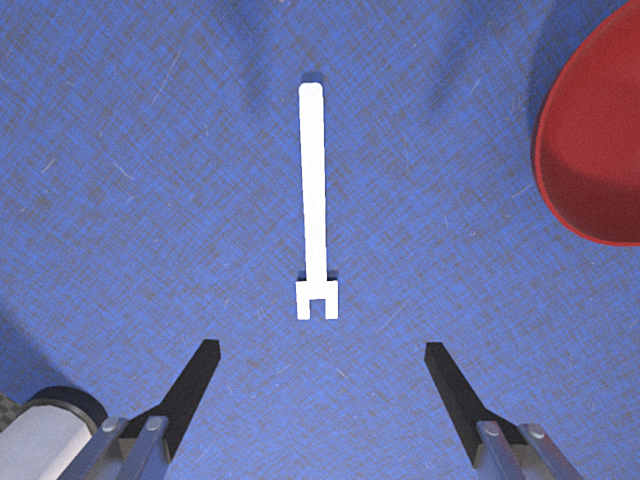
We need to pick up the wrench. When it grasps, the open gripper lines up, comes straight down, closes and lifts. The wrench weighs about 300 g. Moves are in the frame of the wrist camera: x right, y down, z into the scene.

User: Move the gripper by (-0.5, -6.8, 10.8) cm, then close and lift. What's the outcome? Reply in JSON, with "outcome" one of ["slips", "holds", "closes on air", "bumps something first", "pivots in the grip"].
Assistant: {"outcome": "holds"}

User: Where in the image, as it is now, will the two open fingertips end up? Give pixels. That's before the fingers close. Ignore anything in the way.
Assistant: (256, 225) and (375, 225)
